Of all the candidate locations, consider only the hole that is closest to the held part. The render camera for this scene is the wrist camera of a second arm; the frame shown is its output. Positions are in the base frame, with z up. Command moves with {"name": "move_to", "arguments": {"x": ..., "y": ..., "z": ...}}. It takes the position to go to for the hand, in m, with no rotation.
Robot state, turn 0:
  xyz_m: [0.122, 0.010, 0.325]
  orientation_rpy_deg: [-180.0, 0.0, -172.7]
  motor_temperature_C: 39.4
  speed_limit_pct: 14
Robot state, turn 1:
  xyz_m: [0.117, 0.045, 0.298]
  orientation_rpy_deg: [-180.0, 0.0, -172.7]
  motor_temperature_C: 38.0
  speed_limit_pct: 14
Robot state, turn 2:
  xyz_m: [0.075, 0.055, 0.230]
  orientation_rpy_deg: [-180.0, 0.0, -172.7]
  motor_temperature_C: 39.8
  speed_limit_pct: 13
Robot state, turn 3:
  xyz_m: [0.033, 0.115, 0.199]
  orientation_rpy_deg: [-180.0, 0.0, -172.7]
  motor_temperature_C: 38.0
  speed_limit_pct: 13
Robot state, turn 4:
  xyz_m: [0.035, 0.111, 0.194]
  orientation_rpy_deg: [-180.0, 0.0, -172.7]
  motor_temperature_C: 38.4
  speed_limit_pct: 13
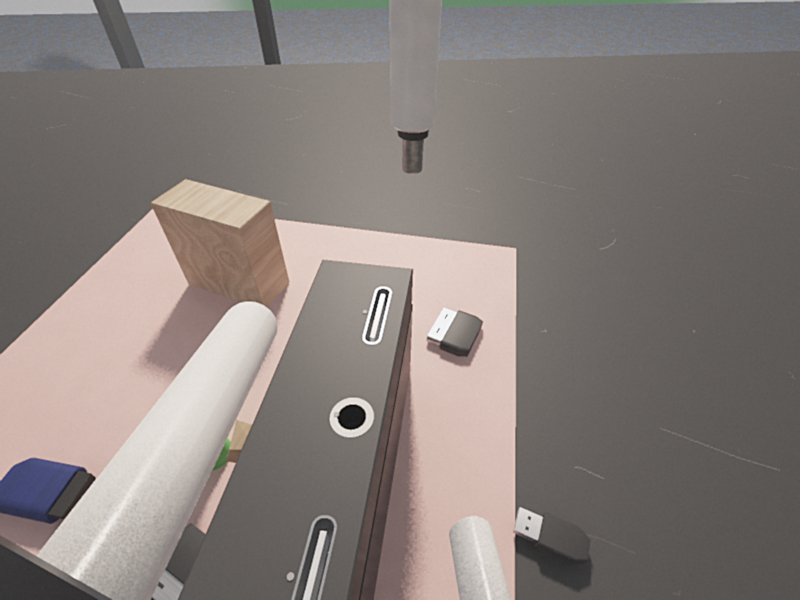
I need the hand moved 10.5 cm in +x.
{"name": "move_to", "arguments": {"x": 0.140, "y": 0.111, "z": 0.194}}

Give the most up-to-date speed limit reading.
13%

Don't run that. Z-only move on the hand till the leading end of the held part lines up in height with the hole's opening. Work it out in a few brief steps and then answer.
Now at [0.035, 0.111, 0.194]
Move by [0.000, 0.000, -0.083]
x: 0.035 + 0.000 = 0.035
y: 0.111 + 0.000 = 0.111
z: 0.194 - 0.083 = 0.111
Answer: {"name": "move_to", "arguments": {"x": 0.035, "y": 0.111, "z": 0.111}}
